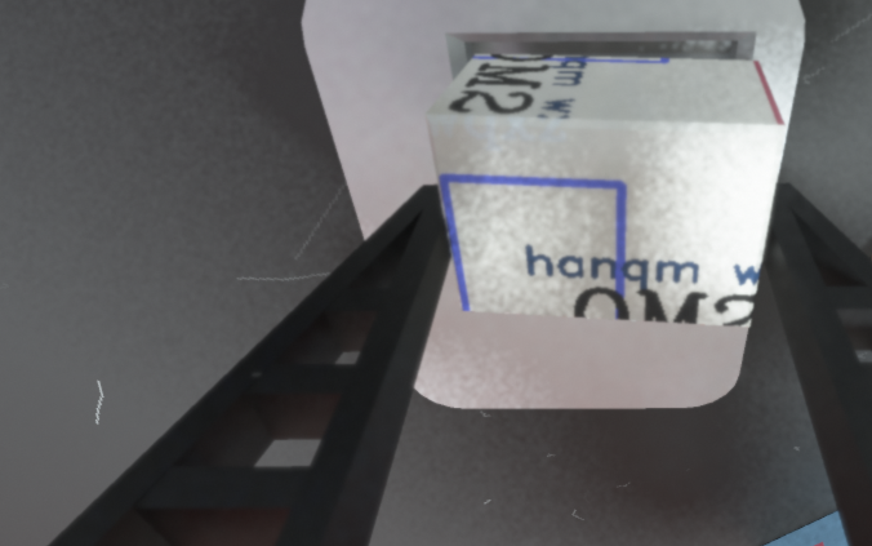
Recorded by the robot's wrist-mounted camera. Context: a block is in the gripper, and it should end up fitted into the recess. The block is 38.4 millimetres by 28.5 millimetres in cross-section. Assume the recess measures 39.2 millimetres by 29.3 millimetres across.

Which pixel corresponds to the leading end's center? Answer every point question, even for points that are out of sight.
(614, 149)
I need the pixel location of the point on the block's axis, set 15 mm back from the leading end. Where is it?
(606, 201)
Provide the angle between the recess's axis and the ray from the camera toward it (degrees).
28
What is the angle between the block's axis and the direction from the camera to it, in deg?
27
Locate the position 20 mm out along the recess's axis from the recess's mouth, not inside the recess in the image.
(601, 214)
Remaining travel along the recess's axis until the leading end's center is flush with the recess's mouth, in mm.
3 mm
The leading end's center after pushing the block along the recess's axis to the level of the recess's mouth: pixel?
(614, 138)
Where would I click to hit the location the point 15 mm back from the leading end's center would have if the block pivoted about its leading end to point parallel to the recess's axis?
(616, 206)
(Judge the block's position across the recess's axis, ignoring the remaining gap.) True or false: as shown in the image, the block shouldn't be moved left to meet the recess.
False
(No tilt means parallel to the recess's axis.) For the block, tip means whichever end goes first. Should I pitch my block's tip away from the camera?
No.
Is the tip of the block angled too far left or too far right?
Too far right
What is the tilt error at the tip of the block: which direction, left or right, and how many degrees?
Right, 5°
